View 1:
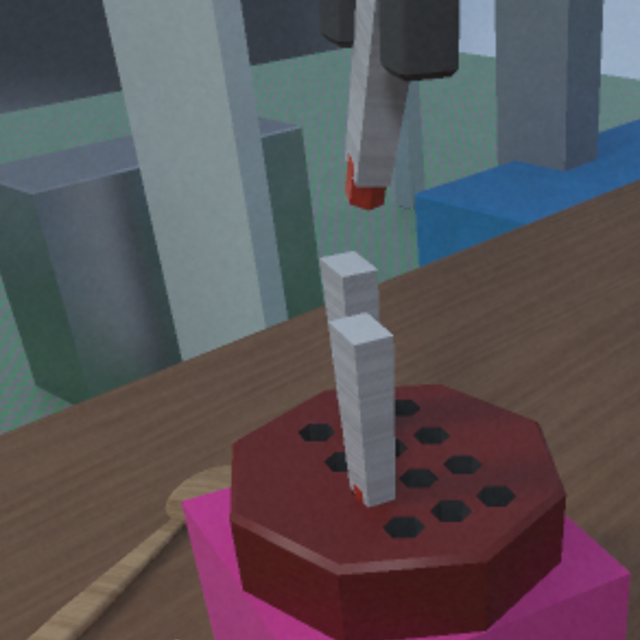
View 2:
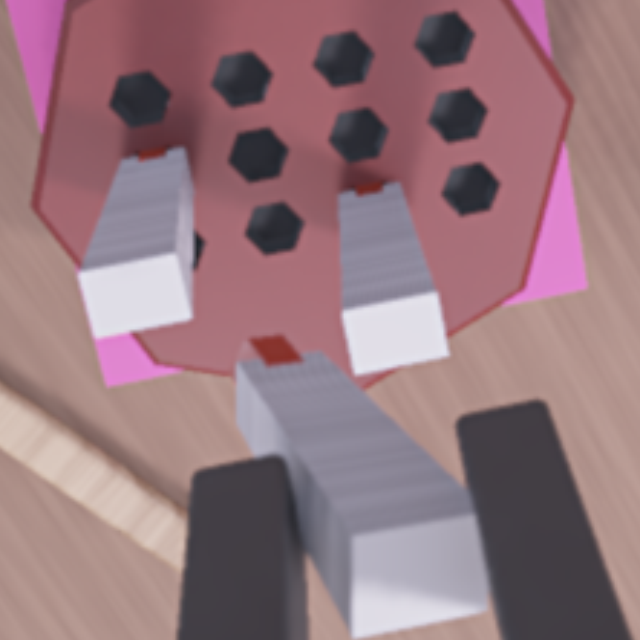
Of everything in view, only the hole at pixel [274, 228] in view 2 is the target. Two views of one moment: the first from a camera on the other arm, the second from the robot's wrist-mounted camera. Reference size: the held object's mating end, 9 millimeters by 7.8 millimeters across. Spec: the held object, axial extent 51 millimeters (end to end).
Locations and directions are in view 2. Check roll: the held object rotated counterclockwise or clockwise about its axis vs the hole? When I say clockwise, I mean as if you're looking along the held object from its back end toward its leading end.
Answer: clockwise
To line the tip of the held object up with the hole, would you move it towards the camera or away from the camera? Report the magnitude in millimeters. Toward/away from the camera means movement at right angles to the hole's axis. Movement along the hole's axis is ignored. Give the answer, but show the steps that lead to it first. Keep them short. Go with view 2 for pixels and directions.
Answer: View 2: leading end at (263, 366), hole at (274, 228)
View 1: leading end at (364, 199), hole at (343, 461)
Let g be the gap along the axis, d the offset away from view 2's camera, and s the offset to the right in view 2
s ≈ -1.7 mm
In view 2 it looks 16.3 mm out along the axis: 0.39 g + 0.92 d + 0.01 s = 16.3
In view 1 it looks 57.4 mm out along the axis: 0.84 g - 0.11 d - 0.53 s = 57.4
Solving: g = 65.9 mm, d = -10.2 mm
Final answer: 10.2 mm away
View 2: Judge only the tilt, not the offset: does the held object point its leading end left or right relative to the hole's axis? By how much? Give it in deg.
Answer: 16° left
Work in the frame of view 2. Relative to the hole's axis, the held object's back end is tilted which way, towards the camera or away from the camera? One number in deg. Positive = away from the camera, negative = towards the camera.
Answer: -6
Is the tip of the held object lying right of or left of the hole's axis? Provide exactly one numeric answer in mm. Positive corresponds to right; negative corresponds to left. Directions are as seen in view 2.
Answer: -1.7
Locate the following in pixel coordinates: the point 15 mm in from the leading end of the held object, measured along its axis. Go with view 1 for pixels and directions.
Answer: (372, 136)
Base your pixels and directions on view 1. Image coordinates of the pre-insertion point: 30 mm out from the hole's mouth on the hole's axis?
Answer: (333, 356)
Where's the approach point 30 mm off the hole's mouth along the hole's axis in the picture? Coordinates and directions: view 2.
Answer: (275, 310)
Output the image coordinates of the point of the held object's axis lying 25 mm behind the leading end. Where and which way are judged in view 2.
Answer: (329, 453)
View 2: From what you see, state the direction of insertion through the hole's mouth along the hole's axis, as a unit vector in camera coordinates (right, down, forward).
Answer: [-0.10, -0.27, 0.96]
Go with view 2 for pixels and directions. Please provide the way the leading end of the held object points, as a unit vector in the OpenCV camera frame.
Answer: [-0.37, -0.16, 0.92]
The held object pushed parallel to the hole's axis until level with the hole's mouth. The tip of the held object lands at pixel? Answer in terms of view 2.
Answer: (263, 169)
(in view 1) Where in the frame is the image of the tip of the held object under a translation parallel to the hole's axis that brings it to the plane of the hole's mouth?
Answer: (380, 451)
